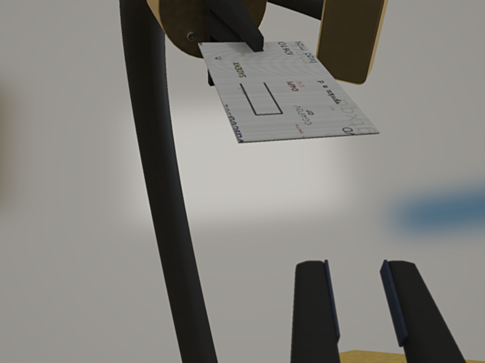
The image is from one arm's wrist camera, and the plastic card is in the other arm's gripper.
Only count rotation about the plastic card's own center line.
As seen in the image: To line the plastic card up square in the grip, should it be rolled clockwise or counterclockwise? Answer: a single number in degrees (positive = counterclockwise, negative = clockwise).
+3
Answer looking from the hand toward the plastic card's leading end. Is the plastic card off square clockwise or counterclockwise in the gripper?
Counterclockwise
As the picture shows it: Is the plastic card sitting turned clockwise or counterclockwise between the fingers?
Clockwise
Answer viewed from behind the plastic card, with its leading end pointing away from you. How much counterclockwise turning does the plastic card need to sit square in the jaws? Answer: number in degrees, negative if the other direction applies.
-3
